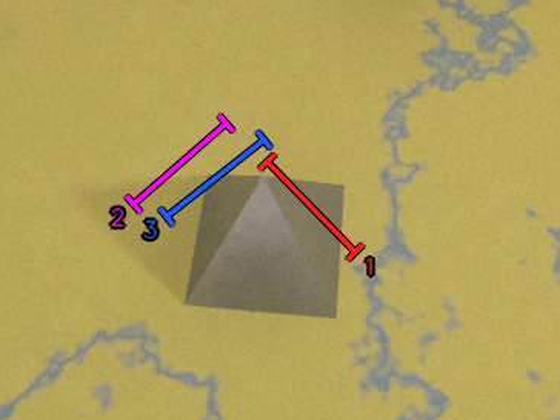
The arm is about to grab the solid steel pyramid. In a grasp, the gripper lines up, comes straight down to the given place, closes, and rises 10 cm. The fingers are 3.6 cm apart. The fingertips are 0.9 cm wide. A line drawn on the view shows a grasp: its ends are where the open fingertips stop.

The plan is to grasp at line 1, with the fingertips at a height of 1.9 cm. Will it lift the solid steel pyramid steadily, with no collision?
No
